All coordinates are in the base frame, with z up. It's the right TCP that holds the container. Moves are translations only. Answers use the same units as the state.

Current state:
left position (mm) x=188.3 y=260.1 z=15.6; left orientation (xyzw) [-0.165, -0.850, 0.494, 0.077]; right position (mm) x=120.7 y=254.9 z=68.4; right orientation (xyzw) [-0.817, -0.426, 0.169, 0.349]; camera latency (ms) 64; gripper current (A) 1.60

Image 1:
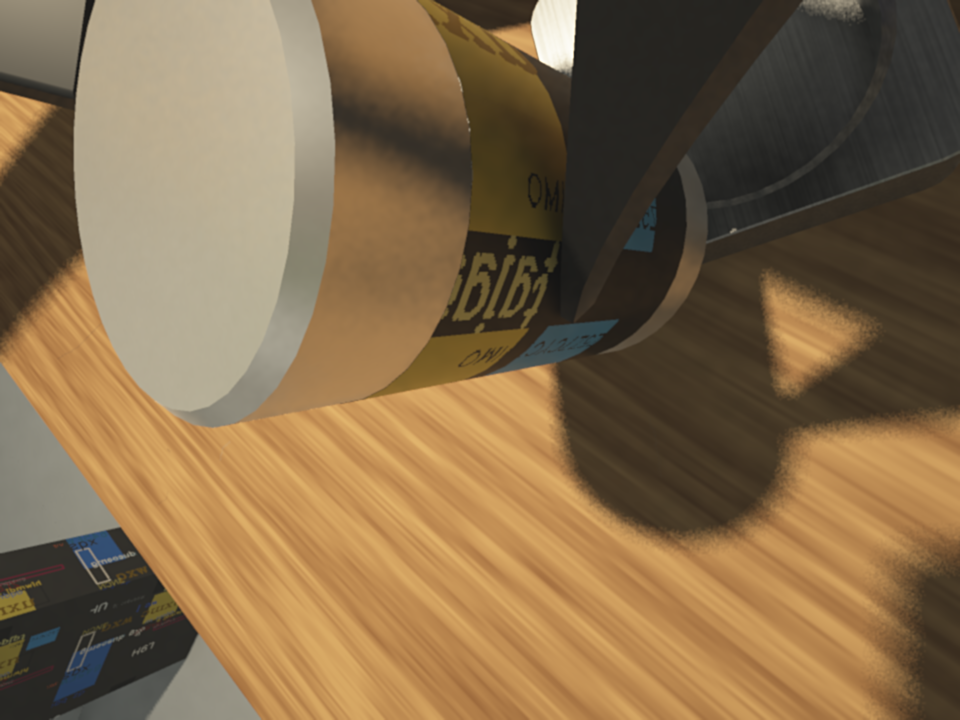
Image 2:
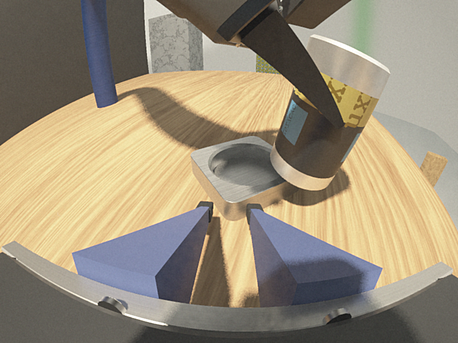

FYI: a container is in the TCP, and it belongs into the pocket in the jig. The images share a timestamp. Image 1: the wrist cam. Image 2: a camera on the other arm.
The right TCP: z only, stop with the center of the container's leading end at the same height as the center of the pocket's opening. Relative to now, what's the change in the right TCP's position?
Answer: x=0.0 y=0.0 z=-4.9

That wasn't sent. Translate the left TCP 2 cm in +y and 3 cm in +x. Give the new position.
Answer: x=218.3 y=280.1 z=15.6
